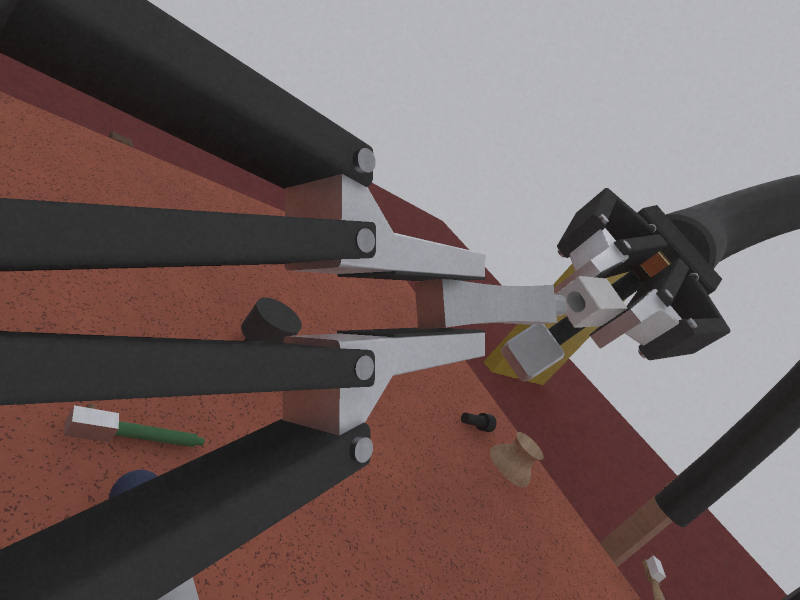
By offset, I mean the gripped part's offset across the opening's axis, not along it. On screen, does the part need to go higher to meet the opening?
Yes
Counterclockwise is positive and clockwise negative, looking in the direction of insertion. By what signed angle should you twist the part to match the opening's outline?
+29°
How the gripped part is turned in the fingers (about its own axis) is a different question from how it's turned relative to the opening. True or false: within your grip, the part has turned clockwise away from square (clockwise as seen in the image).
False
